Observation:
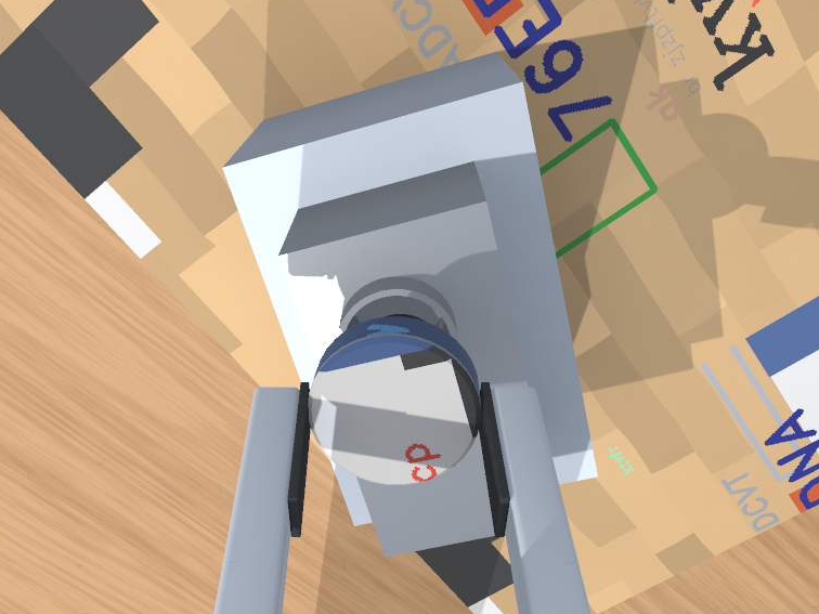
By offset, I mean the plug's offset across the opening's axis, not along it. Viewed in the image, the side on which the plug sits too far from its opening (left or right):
Right
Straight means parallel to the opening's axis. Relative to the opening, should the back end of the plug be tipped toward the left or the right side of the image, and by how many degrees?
Toward the right side, 3 degrees
